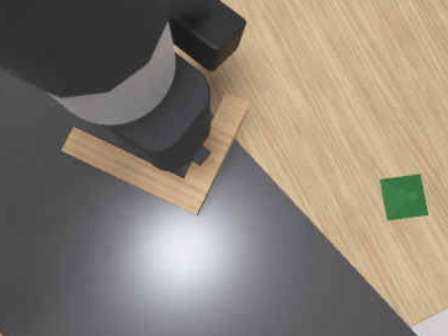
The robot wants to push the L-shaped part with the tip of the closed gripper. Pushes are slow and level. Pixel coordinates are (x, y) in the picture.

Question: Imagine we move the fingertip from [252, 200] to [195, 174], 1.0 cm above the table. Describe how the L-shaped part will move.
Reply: It slides along with almost no turn.

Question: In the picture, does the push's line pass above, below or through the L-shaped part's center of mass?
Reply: Through it

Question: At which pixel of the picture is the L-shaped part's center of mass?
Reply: [169, 161]

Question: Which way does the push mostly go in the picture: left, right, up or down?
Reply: left
